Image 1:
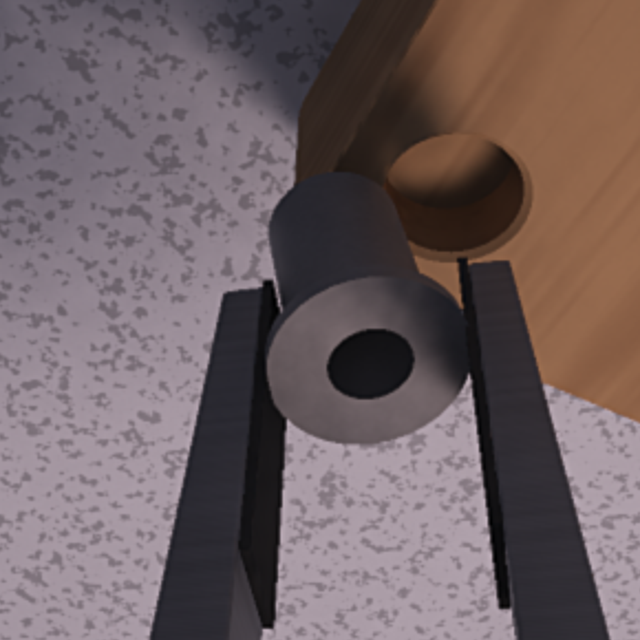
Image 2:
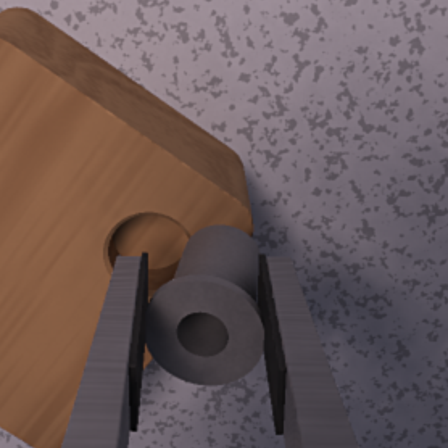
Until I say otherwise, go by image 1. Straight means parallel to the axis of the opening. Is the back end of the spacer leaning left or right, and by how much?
Right, 9°
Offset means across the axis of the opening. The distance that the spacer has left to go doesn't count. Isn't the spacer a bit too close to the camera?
No
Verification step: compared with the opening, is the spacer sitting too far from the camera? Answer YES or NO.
YES
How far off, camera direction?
1.4 mm too far from the camera.
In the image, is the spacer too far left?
Yes
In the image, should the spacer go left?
No
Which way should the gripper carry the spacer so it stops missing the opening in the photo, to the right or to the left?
It should carry it to the right.
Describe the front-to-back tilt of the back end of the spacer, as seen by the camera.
Leaning toward the camera
